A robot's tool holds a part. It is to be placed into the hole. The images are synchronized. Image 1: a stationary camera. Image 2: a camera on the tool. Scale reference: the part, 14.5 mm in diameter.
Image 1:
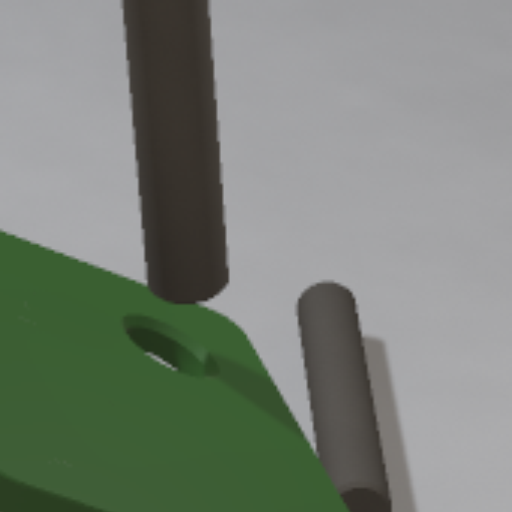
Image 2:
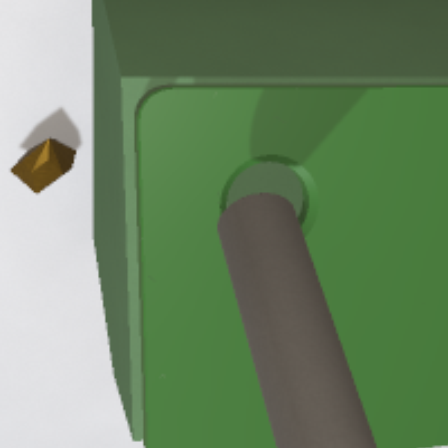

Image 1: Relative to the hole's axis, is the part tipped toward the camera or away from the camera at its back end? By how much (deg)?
Toward, 19.7°
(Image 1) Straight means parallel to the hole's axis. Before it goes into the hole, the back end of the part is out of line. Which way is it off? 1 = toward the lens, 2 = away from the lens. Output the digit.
1
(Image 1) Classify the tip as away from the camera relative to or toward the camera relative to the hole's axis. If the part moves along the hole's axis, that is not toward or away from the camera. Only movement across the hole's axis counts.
Away
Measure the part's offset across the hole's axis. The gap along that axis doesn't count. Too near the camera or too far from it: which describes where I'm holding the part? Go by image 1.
Too far from it.
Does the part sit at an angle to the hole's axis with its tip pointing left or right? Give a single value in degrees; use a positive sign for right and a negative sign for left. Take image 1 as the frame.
28.8
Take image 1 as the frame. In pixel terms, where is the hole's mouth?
x=170, y=346
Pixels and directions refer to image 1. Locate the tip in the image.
x=188, y=285
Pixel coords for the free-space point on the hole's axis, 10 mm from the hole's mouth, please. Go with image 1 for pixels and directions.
x=197, y=300
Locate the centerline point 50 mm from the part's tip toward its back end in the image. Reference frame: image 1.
x=168, y=37
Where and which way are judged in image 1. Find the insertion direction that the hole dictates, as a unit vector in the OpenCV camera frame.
[-0.45, 0.82, 0.36]
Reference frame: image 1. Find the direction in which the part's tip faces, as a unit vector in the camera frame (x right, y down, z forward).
[0.12, 0.84, 0.53]
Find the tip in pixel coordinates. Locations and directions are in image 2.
x=255, y=217
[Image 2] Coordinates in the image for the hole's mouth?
x=270, y=205
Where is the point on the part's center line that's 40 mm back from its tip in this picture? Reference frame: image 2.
x=310, y=396
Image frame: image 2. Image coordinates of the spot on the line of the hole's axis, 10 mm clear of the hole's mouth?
x=283, y=214
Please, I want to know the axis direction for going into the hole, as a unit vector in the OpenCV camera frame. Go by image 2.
[-0.35, -0.20, 0.92]
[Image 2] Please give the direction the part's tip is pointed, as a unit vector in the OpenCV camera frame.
[-0.30, -0.71, 0.63]
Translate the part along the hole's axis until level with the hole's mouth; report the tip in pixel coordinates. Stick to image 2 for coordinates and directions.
x=243, y=207
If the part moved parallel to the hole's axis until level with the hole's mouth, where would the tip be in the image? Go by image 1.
x=161, y=331
